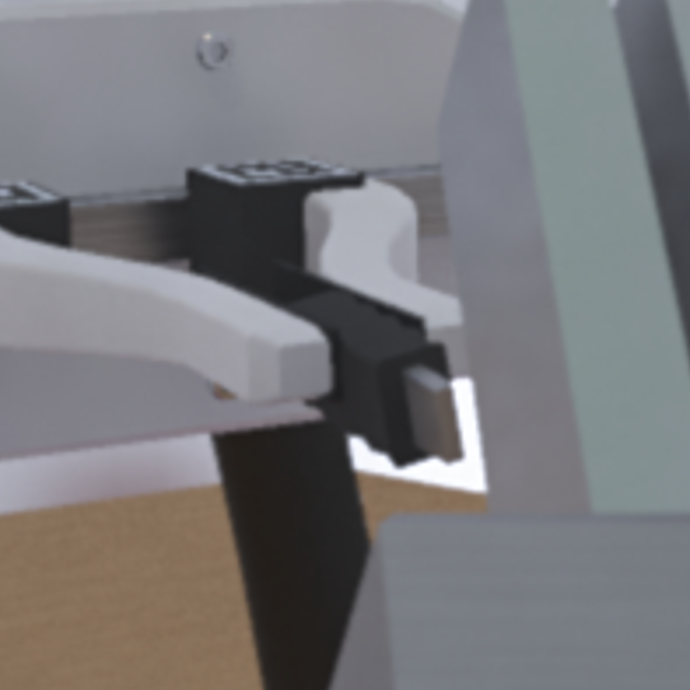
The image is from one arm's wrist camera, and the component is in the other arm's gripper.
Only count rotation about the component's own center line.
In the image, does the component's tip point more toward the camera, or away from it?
Toward

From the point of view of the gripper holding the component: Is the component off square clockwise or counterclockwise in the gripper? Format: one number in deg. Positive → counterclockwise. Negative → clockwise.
-10

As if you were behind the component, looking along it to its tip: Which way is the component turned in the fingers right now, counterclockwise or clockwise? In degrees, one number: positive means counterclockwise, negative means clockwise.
-10

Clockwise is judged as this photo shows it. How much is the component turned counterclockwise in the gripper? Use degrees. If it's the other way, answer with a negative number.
10
